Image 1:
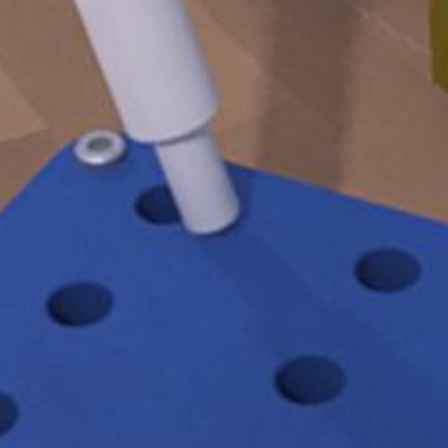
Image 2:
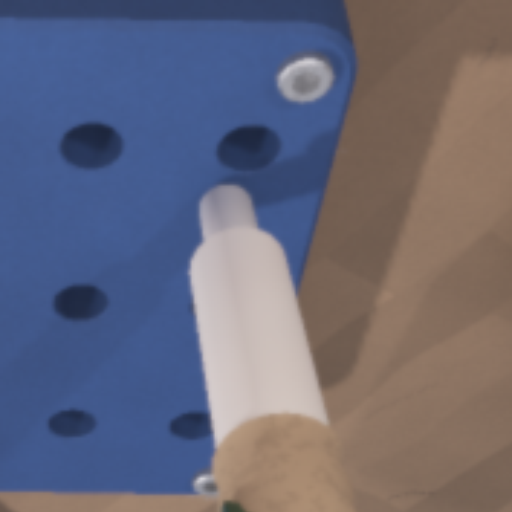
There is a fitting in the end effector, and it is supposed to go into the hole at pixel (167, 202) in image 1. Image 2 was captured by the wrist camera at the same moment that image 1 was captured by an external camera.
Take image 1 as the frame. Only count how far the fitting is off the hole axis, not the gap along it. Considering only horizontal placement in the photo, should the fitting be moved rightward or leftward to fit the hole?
It should be moved leftward.

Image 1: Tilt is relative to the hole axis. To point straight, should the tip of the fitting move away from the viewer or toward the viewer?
away

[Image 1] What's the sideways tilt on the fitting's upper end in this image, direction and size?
Left, 13°

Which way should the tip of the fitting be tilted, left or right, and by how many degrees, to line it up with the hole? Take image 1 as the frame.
Left, 13 degrees

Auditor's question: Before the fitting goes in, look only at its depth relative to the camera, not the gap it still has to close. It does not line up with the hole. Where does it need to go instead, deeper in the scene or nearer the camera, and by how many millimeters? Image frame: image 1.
Deeper in the scene, 5 mm

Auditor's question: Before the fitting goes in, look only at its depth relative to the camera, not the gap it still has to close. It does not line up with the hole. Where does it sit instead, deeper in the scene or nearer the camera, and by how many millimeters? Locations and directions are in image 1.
Nearer the camera, 5 mm

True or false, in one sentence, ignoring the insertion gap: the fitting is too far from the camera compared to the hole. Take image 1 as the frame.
False, it is not too far from the camera.
